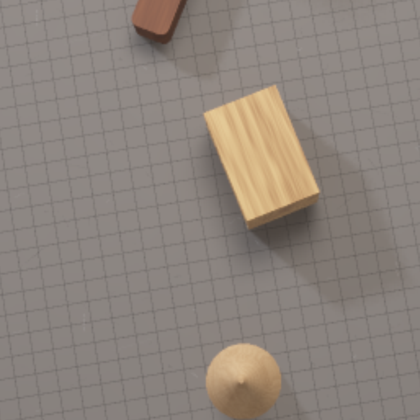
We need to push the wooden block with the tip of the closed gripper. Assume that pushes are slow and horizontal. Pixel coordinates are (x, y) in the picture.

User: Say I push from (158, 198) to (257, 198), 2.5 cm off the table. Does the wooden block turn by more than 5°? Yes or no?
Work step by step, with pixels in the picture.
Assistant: In the picture, it goes mostly right.
The center of mass is at (261, 158).
The push's line passes below the center of mass.
Pushing right, below the center of mass, turns it counterclockwise.
Answer: Yes
